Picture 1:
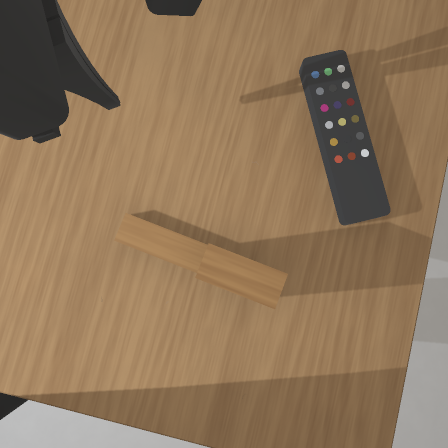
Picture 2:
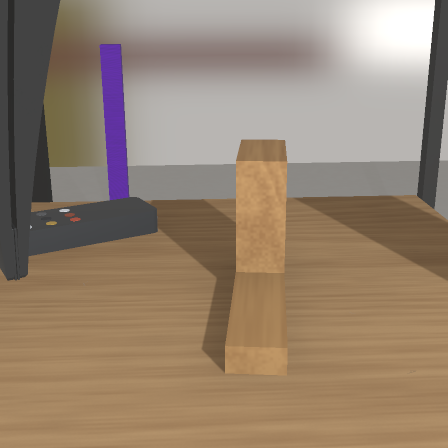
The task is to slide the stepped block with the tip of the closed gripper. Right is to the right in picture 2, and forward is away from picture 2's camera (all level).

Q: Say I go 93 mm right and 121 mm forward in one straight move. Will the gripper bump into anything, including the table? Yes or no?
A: Yes
